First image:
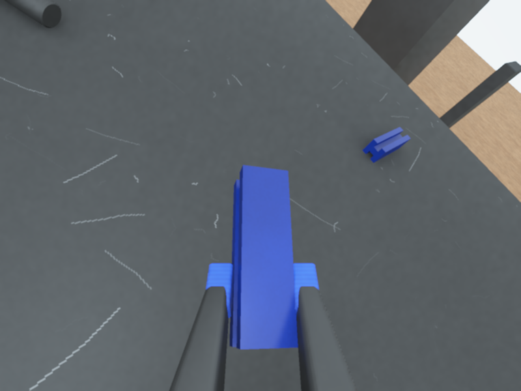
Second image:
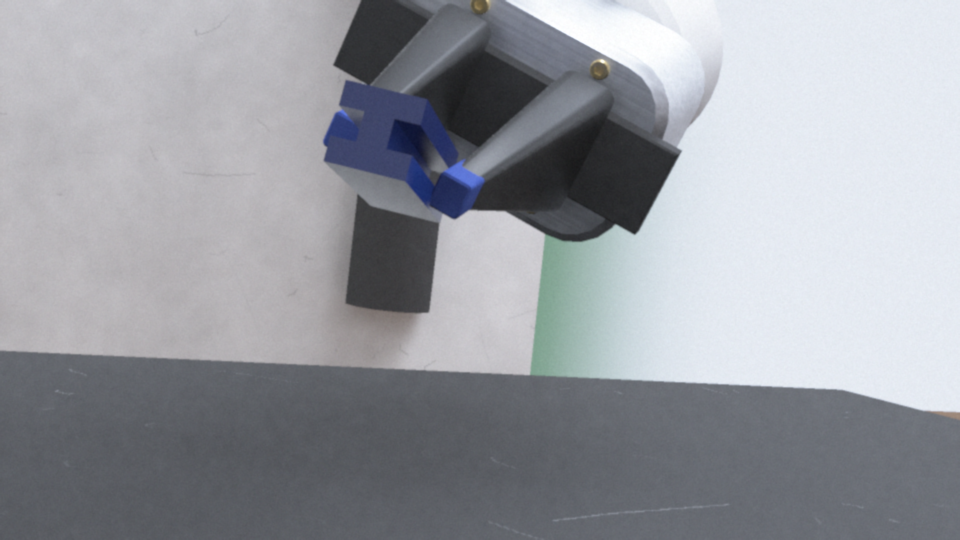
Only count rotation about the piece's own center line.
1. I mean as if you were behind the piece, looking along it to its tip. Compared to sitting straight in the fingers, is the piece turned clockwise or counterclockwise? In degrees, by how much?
16° clockwise

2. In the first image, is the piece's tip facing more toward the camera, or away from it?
Away

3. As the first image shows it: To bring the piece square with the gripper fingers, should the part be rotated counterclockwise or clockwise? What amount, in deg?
16° counterclockwise

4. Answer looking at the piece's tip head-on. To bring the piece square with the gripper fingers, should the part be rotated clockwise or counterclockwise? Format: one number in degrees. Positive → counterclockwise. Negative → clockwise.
-16

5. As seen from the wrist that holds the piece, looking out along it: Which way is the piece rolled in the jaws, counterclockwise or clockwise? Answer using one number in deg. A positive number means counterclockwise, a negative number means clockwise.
-16
